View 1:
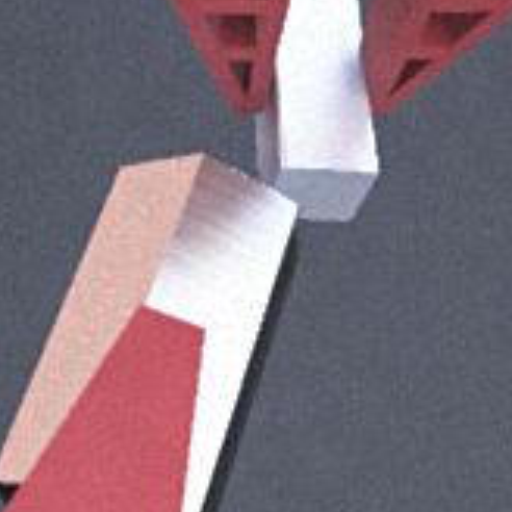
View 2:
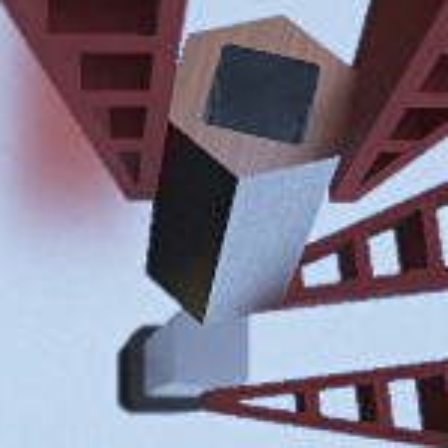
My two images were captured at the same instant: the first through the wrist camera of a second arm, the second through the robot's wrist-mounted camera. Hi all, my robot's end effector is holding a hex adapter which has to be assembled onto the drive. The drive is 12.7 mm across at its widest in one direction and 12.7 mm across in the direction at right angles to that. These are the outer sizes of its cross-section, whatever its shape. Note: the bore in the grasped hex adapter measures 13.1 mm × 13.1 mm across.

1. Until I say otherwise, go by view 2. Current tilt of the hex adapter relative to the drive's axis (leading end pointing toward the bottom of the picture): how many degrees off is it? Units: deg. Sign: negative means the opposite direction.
20

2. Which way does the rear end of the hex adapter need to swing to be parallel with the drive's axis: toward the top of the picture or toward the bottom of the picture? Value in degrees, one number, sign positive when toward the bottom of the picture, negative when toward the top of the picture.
20

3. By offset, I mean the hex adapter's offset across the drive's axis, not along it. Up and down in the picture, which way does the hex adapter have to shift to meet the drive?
Down

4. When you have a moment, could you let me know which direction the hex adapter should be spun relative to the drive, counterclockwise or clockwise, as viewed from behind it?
Counterclockwise

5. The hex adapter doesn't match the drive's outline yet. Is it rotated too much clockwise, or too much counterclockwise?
It's rotated too much clockwise.

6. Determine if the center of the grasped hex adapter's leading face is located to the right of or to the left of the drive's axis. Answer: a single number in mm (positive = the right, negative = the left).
1

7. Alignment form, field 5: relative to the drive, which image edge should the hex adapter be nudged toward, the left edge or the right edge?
Left edge
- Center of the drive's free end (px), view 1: (317, 195)
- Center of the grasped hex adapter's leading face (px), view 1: (211, 213)
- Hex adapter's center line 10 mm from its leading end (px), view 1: (187, 278)
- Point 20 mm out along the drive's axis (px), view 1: (330, 333)
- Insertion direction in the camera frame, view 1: [-0.01, -0.90, 0.43]
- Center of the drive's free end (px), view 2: (211, 347)
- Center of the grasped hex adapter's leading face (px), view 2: (220, 257)
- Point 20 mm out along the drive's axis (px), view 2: (229, 337)
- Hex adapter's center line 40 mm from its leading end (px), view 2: (257, 110)
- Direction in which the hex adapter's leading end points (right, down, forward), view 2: [-0.01, 0.37, 0.93]
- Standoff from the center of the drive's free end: 4 mm
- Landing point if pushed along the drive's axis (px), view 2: (217, 261)
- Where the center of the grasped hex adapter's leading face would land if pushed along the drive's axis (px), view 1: (210, 185)
